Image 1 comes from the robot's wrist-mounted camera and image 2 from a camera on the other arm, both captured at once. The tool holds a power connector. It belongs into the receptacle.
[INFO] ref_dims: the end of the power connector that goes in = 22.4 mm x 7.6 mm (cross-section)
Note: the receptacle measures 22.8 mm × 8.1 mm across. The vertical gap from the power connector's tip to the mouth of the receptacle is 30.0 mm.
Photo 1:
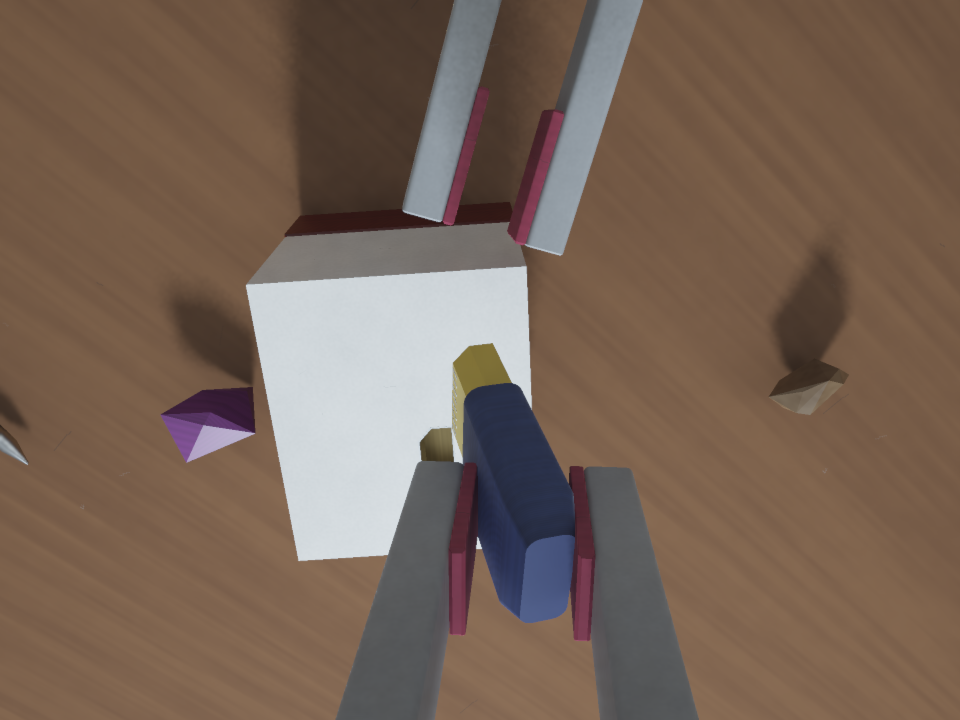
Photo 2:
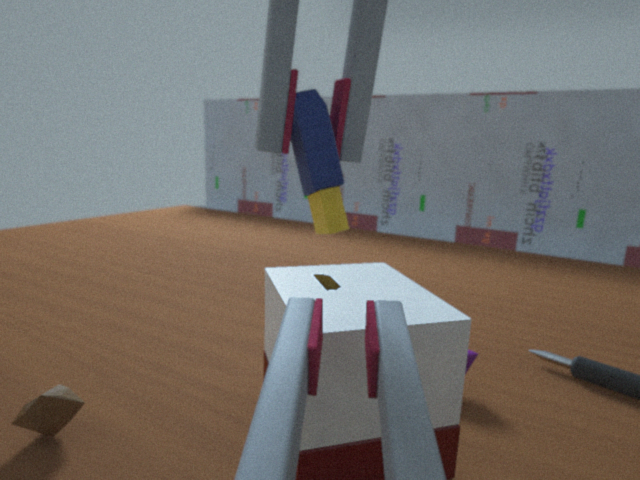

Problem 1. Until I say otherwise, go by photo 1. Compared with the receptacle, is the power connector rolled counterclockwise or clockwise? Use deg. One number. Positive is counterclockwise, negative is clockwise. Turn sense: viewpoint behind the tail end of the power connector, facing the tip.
-4
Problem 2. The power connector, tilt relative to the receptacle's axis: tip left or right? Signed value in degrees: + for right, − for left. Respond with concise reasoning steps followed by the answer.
Tip at (471, 392)
30 mm back along its center line: (515, 502)
If it were straight, that would be at (474, 476)
The difference has a component of 43.0 px right
At about 6.25 px/mm, that's 43.0 / 6.25 = 6.9 mm
Its tail end leans asin(6.9 / 30) = 13° that way, so its tip points left
So: -13
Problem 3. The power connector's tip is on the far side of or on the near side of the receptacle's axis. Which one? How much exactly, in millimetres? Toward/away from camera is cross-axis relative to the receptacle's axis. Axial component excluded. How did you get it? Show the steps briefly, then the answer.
Photo 1: tip at (471, 392), receptacle at (438, 468)
Photo 2: tip at (332, 231), receptacle at (327, 281)
Let g be the gap along the axis, d the offset away from photo 1's camera, and s the offset to the right in photo 1
s ≈ 6.9 mm
In photo 1 it looks -14.8 mm out along the axis: 0.52 g + 0.85 d - 0.03 s = -14.8
In photo 2 it looks 17.3 mm out along the axis: 0.95 g + 0.3 d - 0.07 s = 17.3
Solving: g = 29.9 mm, d = -35.5 mm
So: near side, 35.5 mm
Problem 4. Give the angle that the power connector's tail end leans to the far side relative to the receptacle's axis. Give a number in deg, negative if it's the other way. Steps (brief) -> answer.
Tip at (471, 392)
30 mm back along its center line: (515, 502)
If it were straight, that would be at (474, 476)
The difference has a component of 30.7 px to the far side
At about 5.32 px/mm, that's 30.7 / 5.32 = 5.8 mm
Its tail end leans asin(5.8 / 30) = 11° that way, so its tip points to the near side
So: 11
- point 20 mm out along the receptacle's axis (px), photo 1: (436, 516)
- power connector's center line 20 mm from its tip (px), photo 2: (319, 174)
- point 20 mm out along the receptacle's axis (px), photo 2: (328, 237)
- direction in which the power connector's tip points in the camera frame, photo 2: [0.23, 0.97, 0.07]
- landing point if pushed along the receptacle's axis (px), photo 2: (329, 312)
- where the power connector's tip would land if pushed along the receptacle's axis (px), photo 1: (469, 335)
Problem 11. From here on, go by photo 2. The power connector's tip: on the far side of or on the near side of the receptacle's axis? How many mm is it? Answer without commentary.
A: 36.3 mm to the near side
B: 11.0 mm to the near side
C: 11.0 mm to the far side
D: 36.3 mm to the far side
A
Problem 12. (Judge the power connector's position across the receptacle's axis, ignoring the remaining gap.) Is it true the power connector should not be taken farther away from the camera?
No
